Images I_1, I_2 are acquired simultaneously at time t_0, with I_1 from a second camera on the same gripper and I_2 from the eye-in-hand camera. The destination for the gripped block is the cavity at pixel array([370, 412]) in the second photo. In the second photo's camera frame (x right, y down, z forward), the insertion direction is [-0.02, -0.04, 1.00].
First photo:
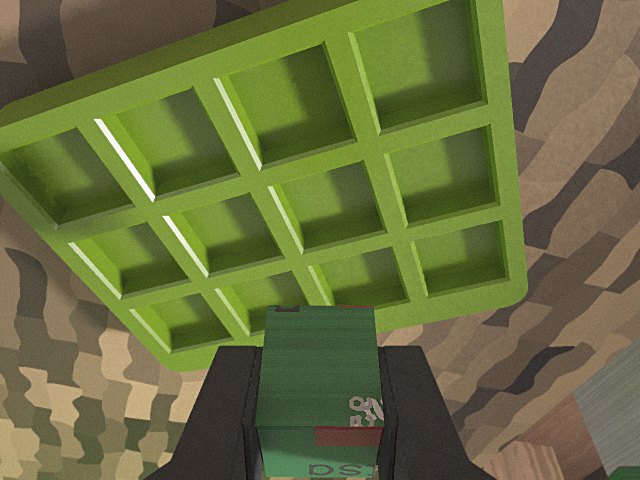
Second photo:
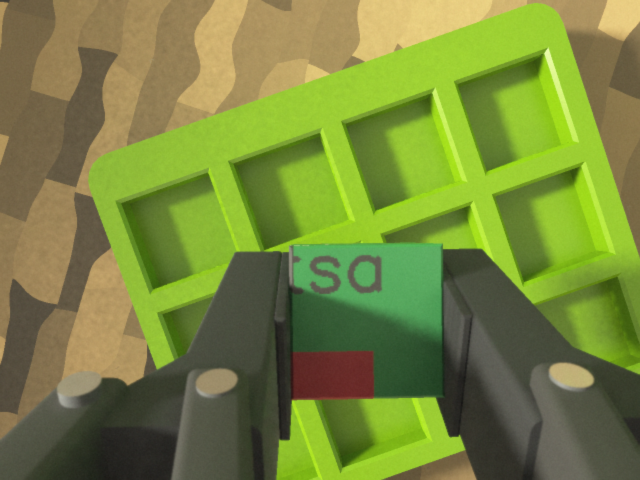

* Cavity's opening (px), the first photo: (288, 111)
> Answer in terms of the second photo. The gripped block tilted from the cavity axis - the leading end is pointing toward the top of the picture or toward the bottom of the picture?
Down
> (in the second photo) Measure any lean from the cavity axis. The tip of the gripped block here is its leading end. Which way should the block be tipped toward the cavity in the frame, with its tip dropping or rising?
rising
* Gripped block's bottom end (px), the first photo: (320, 335)
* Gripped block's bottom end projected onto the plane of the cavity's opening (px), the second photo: (341, 278)
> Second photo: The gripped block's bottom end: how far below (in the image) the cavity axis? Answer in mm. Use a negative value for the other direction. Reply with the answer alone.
-41
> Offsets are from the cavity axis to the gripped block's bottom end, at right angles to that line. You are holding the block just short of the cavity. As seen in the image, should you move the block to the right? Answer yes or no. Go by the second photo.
Yes
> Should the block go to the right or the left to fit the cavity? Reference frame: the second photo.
It should go to the right.
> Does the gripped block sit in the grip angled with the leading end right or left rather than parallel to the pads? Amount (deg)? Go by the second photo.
0 degrees
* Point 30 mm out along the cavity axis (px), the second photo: (383, 456)
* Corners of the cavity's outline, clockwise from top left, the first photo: (218, 80), (321, 45), (353, 140), (261, 167)
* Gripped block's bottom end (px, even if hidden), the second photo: (352, 300)
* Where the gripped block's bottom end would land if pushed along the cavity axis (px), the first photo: (320, 228)
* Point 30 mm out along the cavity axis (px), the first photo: (282, 175)
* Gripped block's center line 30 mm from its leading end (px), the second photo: (366, 321)
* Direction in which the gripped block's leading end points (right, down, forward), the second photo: [-0.02, 0.00, 1.00]
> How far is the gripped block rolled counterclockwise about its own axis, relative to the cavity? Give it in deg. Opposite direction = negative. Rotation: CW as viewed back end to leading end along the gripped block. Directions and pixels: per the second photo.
-19
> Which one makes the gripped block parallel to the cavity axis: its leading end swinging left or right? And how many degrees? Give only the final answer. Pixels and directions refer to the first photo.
0 degrees
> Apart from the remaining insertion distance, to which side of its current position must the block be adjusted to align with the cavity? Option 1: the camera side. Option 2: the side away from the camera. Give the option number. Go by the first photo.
1
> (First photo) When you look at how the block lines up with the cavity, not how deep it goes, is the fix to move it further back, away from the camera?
No
